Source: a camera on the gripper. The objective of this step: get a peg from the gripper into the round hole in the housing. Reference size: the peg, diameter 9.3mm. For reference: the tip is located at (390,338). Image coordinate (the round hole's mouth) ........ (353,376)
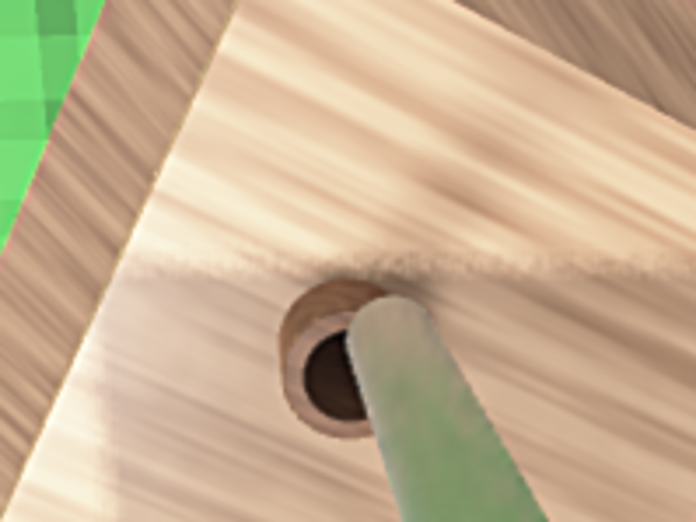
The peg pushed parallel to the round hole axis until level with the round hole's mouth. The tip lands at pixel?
(383,319)

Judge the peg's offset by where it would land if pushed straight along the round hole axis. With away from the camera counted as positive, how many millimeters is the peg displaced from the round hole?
-6 mm

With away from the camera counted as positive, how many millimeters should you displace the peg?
6 mm

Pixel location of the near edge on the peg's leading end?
(378,298)

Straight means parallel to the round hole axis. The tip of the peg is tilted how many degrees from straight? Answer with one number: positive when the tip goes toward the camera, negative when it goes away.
-2°

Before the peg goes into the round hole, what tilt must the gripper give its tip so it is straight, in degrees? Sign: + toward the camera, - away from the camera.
+2°

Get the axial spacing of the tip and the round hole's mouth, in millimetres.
6 mm

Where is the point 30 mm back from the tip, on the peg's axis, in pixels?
(443,457)

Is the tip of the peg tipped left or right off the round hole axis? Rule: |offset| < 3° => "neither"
neither

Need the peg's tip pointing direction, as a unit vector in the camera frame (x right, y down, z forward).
[0.01, -0.36, 0.93]

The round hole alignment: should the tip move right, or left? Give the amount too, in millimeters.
Left, 5 mm

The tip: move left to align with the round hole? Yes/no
Yes

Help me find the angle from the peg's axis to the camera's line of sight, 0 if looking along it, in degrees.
20°

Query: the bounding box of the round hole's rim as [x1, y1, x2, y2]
[302, 328, 403, 422]

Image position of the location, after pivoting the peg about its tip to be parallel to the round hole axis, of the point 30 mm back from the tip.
(440,468)

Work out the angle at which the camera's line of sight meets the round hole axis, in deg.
23°

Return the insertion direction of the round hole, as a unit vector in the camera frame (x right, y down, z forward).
[0.01, -0.39, 0.92]

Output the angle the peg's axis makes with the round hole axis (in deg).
2°
